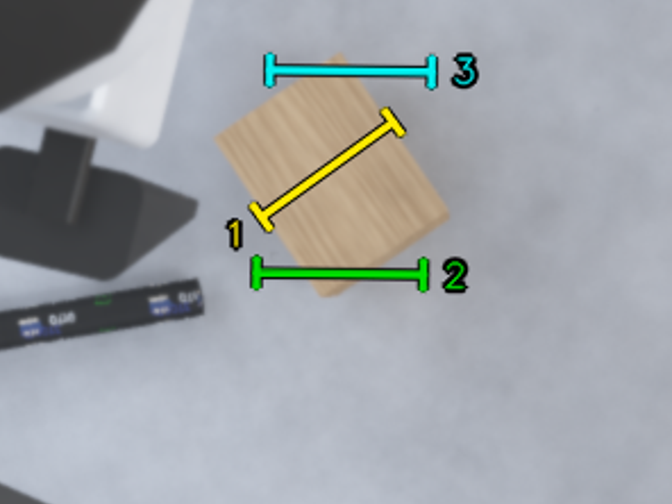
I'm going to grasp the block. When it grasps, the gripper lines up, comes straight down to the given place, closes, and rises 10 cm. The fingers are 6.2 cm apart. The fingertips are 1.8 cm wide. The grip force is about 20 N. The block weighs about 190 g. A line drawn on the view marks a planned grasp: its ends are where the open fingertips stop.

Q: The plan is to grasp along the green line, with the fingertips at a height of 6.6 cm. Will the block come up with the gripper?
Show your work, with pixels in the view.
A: Open fingertips: [256, 272] and [423, 274]
Way in: clear.
The fingers overlap it by 1.6 cm from their tips.
They meet a corner or a slope.
That's too steep for friction to hold.
Answer: No
